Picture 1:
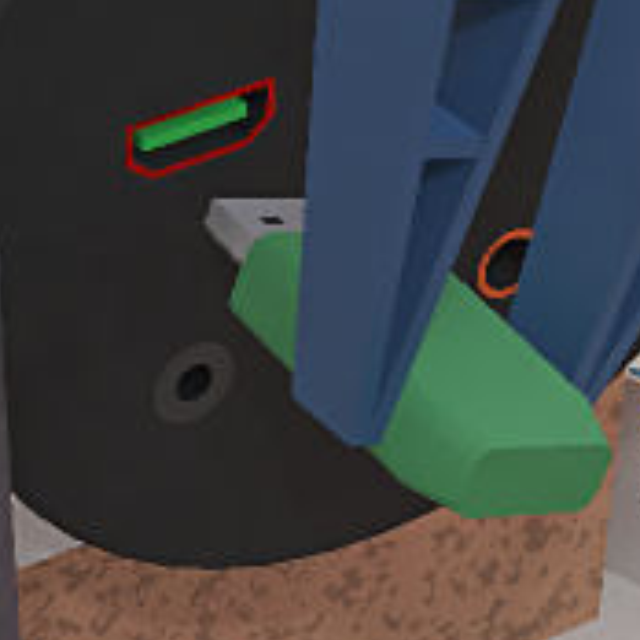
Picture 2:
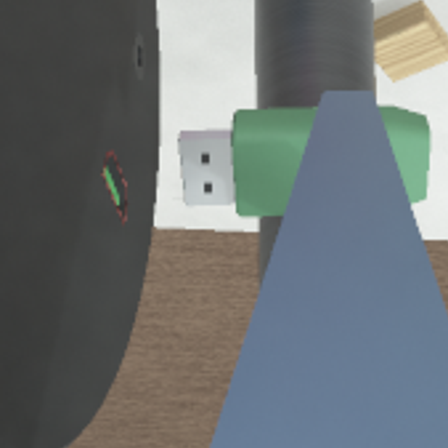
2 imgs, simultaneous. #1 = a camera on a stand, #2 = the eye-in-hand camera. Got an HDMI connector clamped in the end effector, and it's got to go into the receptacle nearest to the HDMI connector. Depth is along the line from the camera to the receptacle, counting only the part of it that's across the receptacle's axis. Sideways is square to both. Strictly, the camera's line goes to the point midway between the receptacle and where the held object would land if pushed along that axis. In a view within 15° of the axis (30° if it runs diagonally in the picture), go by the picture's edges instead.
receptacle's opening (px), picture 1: (200, 131)
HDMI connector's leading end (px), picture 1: (266, 217)
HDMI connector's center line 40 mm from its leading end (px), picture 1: (519, 465)
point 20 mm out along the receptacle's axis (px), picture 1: (324, 239)
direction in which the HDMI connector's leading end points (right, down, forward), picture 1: [-0.46, -0.53, 0.71]
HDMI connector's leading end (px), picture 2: (182, 165)
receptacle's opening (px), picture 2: (116, 184)
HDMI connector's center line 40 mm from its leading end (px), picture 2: (412, 158)
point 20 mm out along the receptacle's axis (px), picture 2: (234, 179)
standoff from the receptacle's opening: 10.9 mm
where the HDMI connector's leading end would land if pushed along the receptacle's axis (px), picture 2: (119, 168)
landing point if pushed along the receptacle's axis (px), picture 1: (200, 160)
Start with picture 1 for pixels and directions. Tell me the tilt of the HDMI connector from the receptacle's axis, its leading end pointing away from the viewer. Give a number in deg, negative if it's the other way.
0.7
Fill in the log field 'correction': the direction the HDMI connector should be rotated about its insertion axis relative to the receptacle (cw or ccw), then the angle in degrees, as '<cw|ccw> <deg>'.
ccw 19.0
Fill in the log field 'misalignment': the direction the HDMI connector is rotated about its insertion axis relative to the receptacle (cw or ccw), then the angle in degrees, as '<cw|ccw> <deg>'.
cw 19.0
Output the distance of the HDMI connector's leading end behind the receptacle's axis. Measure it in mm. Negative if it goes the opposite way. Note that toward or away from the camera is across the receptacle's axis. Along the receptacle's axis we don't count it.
2.5
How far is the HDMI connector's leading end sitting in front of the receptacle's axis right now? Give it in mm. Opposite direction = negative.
-2.5
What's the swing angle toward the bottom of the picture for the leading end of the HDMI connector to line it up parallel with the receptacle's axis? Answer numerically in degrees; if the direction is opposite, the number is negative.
2.4
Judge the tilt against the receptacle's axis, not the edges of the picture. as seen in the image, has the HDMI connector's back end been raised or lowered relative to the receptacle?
it's been lowered.
